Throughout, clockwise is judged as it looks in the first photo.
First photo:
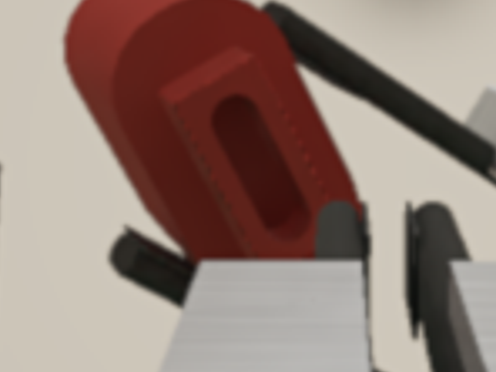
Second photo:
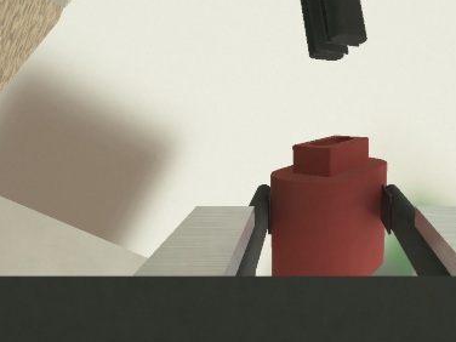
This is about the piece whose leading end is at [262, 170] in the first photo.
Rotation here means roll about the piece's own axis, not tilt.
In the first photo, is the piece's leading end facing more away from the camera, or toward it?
Toward
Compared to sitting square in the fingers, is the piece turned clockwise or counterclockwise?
Clockwise
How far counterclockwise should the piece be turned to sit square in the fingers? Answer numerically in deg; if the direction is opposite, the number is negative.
29
